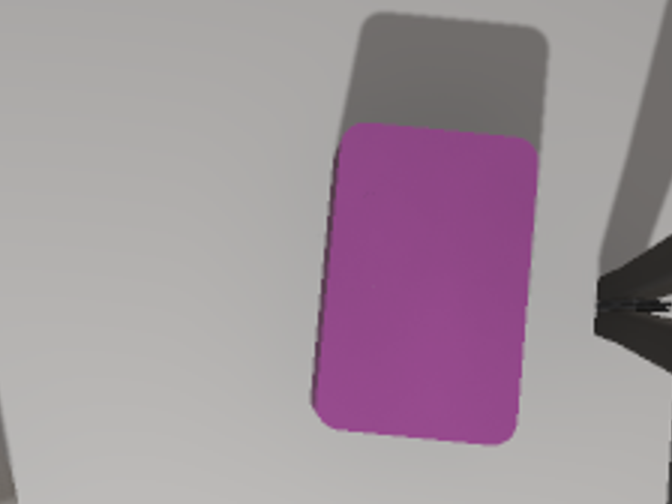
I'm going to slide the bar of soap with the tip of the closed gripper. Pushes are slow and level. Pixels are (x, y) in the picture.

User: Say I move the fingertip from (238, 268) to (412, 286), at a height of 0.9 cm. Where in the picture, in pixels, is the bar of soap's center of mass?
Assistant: (420, 284)

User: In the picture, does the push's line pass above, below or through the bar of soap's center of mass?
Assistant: Through it

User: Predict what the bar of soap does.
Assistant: It slides along with almost no turn.
